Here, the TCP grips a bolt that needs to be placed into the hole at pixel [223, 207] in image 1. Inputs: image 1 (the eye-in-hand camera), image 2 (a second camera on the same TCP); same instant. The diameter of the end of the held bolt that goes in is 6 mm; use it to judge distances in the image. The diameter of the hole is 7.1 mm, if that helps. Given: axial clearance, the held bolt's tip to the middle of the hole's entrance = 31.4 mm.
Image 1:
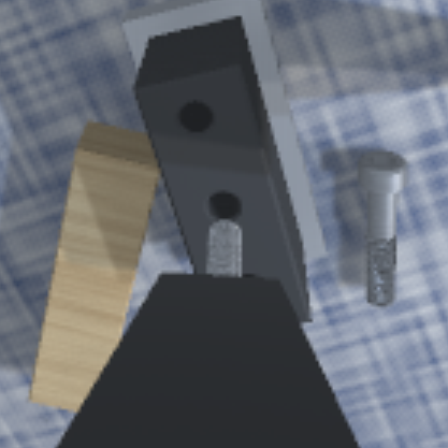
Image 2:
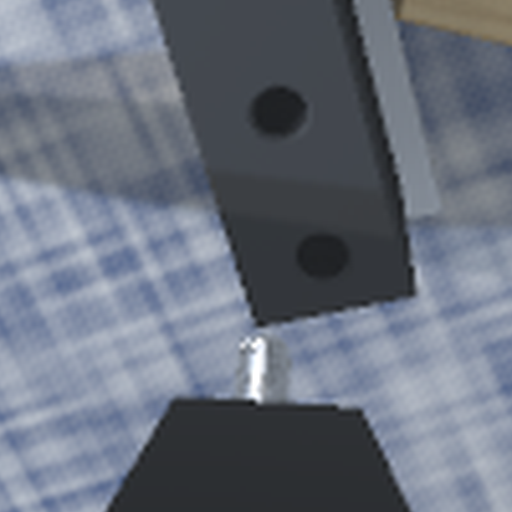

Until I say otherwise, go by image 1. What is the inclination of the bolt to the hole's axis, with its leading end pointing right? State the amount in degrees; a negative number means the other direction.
0
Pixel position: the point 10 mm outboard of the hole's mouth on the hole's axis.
(221, 234)
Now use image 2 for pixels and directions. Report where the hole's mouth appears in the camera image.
(280, 114)
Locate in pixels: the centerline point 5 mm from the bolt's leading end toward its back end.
(262, 381)
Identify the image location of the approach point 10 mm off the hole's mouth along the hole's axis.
(279, 149)
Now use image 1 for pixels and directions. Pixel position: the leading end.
(225, 233)
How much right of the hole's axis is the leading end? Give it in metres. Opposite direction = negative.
0.0006
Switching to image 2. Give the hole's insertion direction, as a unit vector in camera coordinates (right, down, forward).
[0.07, -0.37, 0.93]
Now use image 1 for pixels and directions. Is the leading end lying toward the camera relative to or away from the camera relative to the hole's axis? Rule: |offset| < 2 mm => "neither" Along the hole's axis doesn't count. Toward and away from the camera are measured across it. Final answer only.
Toward
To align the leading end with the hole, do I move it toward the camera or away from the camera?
Away
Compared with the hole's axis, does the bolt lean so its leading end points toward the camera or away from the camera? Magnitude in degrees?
Toward, 2°
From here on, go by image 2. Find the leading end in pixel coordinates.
(264, 355)
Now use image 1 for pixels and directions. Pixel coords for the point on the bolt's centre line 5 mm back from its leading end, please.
(224, 252)
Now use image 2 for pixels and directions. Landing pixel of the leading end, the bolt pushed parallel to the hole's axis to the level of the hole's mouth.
(271, 215)
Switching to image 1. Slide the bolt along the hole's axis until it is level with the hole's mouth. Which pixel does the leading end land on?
(228, 147)
